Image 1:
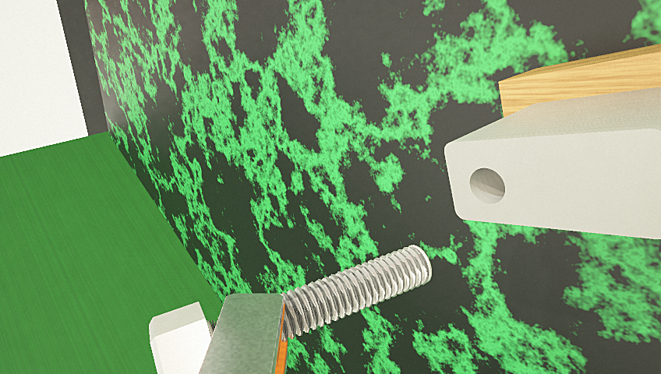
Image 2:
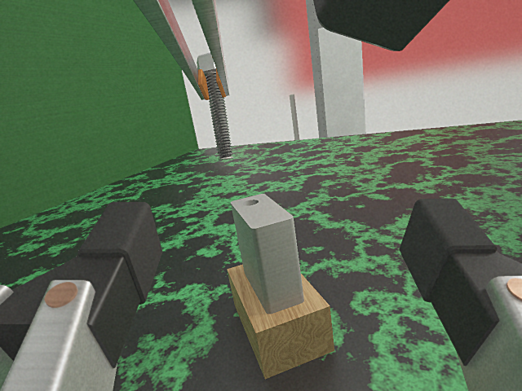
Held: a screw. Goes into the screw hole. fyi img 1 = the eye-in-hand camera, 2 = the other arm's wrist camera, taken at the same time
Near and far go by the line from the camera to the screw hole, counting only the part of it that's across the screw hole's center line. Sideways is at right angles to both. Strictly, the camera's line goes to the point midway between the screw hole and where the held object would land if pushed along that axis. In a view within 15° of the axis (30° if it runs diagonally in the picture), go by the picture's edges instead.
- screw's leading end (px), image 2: (226, 159)
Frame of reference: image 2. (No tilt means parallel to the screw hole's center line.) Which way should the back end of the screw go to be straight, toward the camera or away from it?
Toward the camera, by 14°.
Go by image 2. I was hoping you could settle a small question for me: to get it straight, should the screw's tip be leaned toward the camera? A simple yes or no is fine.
No
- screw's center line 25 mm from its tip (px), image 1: (330, 298)
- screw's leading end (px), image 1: (419, 263)
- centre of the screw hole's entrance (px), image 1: (486, 186)
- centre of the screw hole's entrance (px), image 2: (250, 202)
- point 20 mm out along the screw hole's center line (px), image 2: (245, 172)
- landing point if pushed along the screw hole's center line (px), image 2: (234, 205)
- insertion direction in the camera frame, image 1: [0.75, -0.33, 0.58]
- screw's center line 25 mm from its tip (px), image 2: (219, 118)
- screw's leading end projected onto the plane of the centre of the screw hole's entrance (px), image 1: (484, 217)
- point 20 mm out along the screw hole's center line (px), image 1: (445, 212)
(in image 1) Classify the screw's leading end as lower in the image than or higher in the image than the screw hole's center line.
lower
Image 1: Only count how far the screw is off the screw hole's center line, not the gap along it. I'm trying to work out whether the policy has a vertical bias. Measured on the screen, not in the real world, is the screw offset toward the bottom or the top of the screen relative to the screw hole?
Bottom
